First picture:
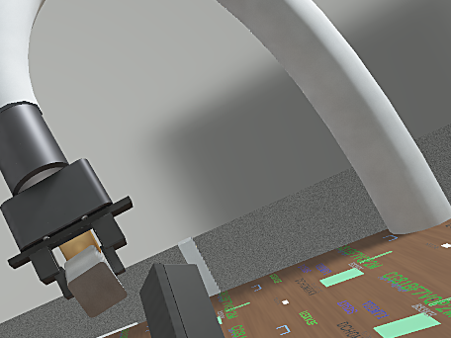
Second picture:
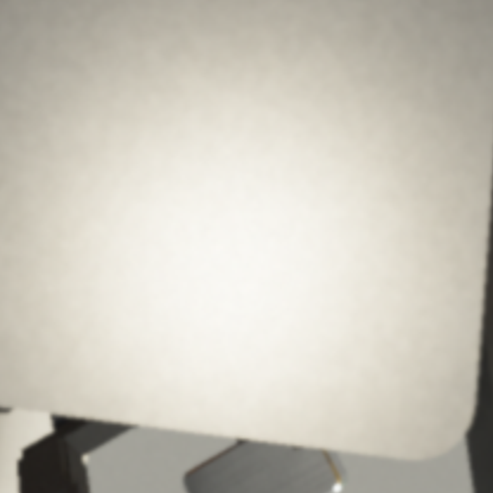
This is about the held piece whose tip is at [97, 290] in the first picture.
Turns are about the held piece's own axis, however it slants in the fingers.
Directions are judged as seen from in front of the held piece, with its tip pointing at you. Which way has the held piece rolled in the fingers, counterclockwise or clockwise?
counterclockwise
